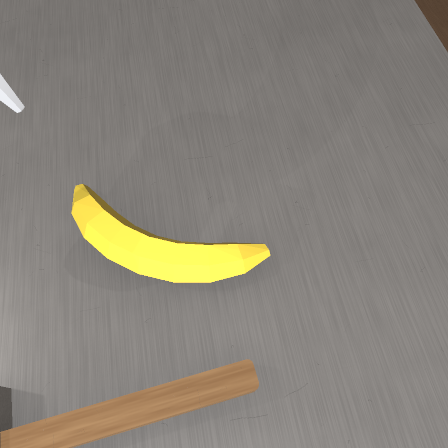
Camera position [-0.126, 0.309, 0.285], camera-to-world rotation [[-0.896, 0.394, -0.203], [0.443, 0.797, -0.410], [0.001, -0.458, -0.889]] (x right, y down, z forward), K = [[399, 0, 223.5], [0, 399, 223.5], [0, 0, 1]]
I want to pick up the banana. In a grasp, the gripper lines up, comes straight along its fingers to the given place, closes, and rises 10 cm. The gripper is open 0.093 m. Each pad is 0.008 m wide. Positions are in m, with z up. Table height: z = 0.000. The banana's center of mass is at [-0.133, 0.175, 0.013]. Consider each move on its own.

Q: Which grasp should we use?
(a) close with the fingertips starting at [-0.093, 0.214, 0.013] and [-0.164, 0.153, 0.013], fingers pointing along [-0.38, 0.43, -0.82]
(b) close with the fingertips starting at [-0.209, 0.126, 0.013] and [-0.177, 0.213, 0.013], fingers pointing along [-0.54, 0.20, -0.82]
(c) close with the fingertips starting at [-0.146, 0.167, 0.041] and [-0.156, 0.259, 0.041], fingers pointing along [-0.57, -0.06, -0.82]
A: (a)

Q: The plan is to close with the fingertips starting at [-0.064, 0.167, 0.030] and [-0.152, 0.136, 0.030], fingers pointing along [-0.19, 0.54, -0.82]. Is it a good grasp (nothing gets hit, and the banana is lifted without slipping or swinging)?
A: No

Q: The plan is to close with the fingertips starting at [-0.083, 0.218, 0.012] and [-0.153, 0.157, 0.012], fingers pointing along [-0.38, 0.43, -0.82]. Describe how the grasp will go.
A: It's held firmly, and lifts cleanly.

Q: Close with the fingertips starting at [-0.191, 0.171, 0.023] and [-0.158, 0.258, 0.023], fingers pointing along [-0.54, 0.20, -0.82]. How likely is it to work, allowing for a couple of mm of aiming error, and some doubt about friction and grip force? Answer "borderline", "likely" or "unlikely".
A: borderline
